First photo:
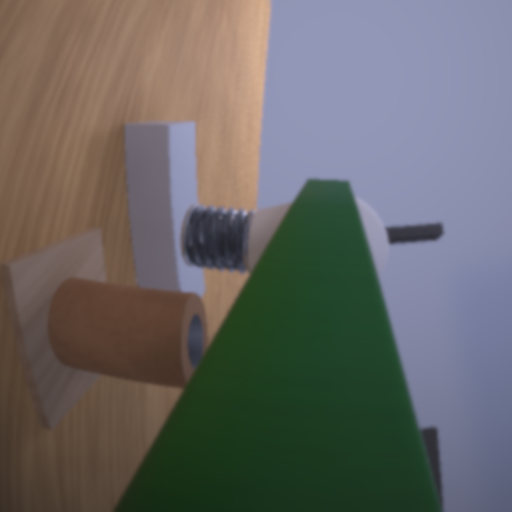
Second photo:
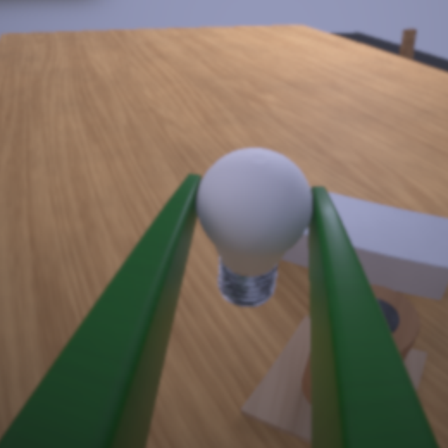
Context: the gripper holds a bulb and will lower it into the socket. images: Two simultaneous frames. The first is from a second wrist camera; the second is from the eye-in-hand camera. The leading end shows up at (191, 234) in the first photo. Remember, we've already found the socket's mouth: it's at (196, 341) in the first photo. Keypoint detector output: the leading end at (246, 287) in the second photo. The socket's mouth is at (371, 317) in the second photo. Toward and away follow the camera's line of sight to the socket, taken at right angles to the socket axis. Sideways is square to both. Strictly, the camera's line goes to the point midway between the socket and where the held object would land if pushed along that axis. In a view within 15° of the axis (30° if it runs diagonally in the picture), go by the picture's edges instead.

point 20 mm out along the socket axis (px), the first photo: (261, 345)
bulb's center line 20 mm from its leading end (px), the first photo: (267, 243)
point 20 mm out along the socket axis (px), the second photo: (387, 272)
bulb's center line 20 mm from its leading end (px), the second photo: (250, 244)
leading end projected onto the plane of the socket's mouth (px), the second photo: (245, 297)
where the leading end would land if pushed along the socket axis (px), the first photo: (173, 233)
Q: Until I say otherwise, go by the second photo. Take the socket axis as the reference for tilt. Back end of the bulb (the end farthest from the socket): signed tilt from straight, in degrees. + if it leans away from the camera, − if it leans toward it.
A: -6°
